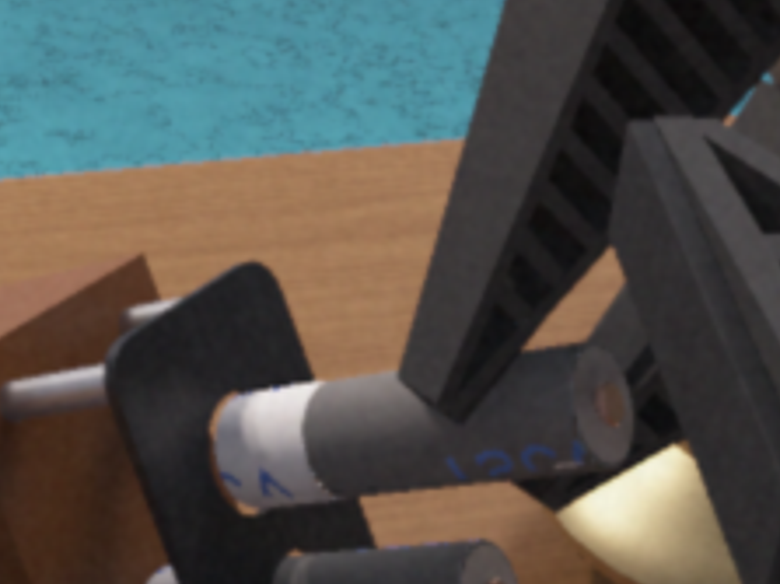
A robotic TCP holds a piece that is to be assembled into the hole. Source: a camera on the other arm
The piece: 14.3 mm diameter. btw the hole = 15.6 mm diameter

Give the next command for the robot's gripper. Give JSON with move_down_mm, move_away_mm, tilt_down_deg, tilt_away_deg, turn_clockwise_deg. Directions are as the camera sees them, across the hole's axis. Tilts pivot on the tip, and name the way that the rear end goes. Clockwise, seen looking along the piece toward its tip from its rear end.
{"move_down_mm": 0.1, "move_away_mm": 0.1, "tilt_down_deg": 0, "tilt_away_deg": 0, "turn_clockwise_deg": 0}
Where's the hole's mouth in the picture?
[248, 452]
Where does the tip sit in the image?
[249, 451]
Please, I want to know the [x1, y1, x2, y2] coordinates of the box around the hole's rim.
[209, 391, 286, 515]
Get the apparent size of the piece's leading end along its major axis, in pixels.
114 px
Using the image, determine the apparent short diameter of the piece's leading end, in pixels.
69 px
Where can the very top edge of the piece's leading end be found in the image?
[240, 395]
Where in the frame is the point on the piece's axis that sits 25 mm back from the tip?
[413, 429]
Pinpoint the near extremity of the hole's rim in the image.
[210, 458]
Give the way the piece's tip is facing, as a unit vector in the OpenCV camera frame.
[-0.72, 0.22, 0.66]
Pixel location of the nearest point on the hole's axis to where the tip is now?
[249, 452]
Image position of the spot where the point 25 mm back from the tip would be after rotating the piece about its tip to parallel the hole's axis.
[413, 429]
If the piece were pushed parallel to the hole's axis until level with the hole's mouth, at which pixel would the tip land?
[248, 451]
